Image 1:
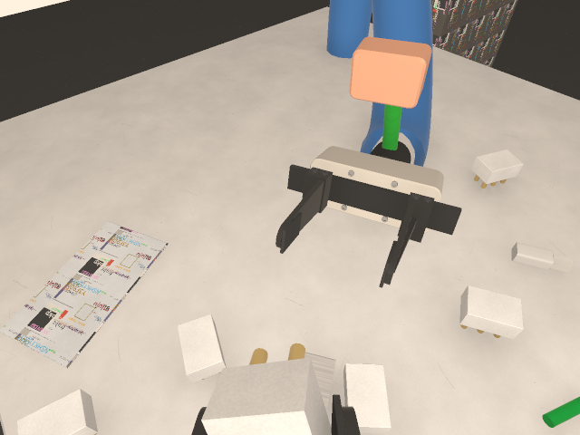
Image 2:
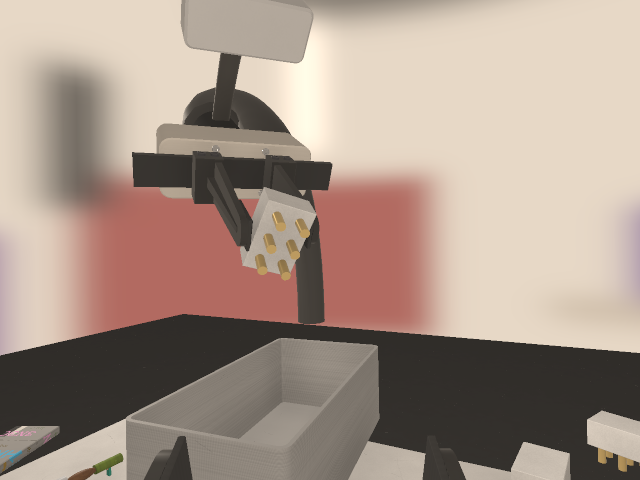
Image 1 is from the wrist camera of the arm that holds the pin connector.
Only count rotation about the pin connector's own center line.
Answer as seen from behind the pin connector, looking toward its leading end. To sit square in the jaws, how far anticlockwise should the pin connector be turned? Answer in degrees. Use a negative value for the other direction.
-14
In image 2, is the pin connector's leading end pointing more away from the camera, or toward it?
toward
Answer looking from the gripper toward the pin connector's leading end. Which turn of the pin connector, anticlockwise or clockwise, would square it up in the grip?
clockwise
